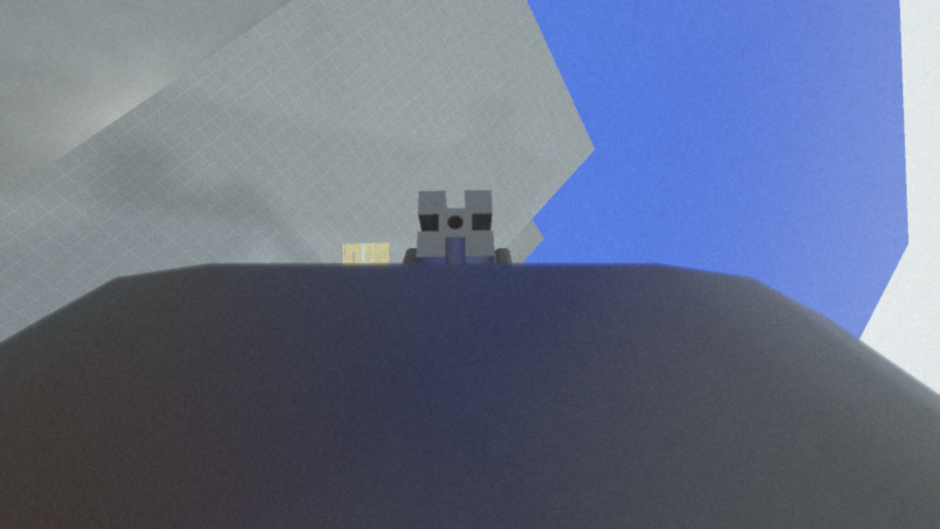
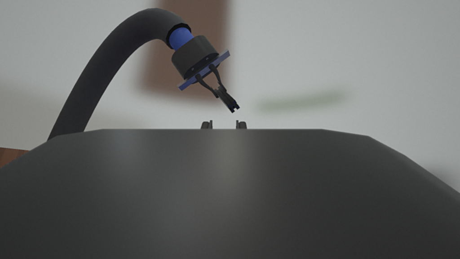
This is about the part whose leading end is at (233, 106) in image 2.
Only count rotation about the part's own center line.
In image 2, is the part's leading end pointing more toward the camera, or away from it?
Toward

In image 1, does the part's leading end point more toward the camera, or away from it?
Away

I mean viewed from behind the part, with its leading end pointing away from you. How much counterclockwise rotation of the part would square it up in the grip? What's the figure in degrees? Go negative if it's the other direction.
-1.1

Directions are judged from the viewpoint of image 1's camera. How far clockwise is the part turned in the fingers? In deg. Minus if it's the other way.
-1.1
